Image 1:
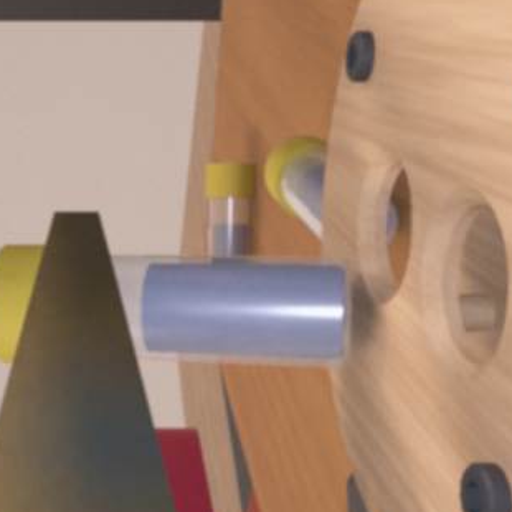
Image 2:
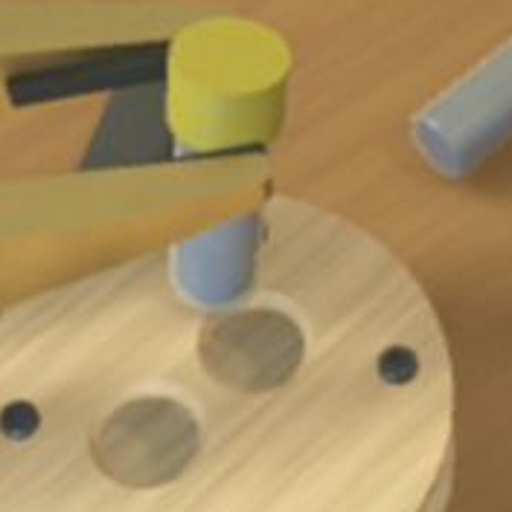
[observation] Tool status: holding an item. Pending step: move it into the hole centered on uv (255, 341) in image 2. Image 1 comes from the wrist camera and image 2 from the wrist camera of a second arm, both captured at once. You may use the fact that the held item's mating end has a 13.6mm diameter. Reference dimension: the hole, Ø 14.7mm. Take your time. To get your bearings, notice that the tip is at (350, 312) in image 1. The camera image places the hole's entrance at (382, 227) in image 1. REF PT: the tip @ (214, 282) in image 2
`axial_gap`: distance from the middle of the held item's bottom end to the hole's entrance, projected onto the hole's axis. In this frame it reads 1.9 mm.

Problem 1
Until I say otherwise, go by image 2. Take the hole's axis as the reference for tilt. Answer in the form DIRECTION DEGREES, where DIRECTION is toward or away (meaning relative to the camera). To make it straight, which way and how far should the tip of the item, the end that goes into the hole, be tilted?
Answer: away 12
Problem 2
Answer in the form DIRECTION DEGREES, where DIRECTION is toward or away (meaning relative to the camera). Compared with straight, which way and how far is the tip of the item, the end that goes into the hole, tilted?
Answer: toward 12
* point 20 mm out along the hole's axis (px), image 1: (208, 227)
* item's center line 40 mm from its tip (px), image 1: (41, 304)
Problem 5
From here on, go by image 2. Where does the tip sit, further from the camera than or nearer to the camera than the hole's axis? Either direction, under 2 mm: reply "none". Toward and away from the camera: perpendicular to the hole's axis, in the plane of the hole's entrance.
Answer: further
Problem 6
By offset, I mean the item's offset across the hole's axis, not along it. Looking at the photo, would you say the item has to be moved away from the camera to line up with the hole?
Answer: No
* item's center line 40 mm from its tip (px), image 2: (228, 81)
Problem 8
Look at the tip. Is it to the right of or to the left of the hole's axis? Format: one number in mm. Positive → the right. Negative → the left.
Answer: -4.1
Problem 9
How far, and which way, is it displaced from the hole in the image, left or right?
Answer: 4.1 mm left
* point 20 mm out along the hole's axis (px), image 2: (241, 276)
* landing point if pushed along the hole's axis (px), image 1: (366, 312)
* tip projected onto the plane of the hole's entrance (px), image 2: (215, 288)
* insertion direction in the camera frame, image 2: [0.05, 0.52, 0.85]
